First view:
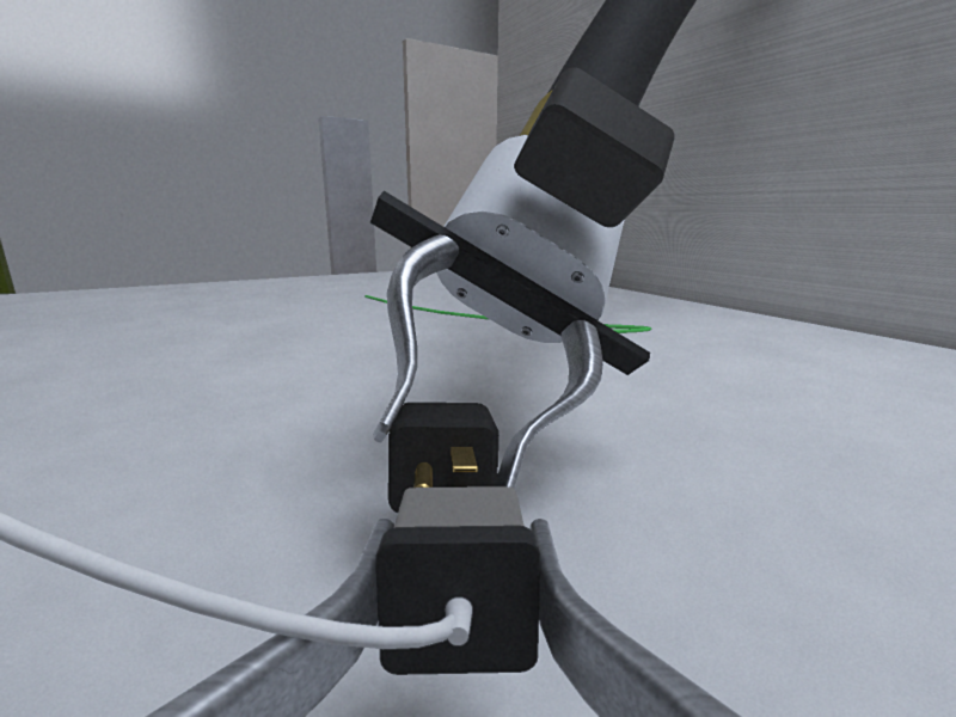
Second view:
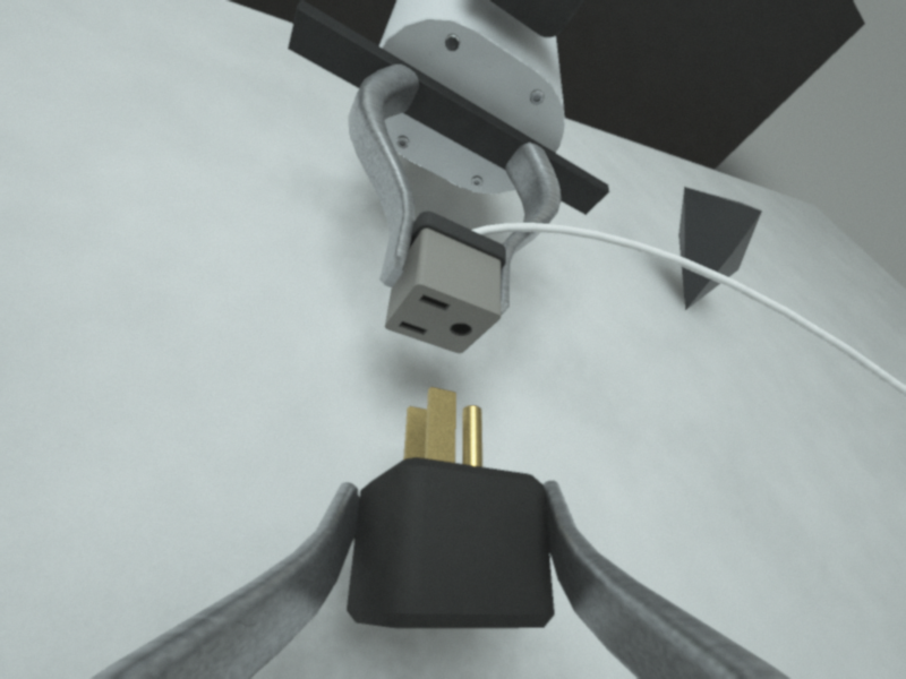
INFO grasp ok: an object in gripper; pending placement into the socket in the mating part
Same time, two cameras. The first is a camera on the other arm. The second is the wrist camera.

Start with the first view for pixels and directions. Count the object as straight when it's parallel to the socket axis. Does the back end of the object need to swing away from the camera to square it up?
No
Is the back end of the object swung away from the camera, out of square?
Yes
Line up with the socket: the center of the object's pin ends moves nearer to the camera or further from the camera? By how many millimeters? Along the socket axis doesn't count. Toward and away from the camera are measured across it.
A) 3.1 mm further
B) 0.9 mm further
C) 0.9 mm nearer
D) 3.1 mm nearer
C
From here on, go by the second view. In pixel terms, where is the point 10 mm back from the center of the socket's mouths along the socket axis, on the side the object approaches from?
[438, 355]
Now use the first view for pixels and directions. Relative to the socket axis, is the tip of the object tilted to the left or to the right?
right
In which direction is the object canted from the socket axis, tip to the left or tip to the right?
right
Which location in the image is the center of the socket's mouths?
[460, 534]
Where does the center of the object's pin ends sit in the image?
[444, 493]
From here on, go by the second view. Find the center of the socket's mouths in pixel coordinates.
[441, 322]
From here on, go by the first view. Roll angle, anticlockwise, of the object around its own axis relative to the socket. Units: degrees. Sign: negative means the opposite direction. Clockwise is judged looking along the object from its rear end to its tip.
2
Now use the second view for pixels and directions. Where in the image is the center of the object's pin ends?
[450, 403]
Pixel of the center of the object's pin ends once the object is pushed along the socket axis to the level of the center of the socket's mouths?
[455, 328]
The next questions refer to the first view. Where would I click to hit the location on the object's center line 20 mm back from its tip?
[443, 466]
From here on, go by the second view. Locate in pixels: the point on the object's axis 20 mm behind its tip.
[448, 490]
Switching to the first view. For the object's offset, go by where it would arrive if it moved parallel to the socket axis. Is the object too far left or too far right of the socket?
left
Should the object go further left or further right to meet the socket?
right
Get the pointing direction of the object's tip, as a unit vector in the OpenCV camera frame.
[0.09, 0.12, -0.99]
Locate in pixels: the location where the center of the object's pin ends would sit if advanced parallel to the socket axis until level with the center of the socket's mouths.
[440, 537]
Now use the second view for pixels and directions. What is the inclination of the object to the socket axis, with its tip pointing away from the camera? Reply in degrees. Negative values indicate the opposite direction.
-4
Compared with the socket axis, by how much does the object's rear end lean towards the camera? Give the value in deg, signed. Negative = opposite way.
-4
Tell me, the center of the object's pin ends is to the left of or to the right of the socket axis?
right
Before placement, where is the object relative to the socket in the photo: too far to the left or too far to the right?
It's too far to the right.
